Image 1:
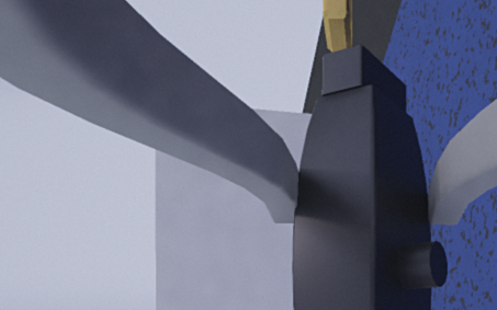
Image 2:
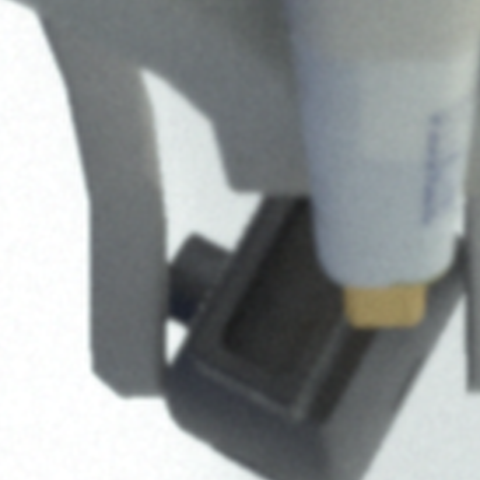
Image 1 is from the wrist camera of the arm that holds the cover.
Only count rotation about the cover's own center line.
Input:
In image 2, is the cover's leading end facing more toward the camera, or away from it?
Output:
toward
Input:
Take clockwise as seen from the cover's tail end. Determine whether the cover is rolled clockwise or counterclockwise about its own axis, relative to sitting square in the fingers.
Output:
counterclockwise
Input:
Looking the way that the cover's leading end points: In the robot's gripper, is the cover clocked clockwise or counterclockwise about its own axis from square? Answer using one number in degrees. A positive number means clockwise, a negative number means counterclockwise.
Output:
-29.4
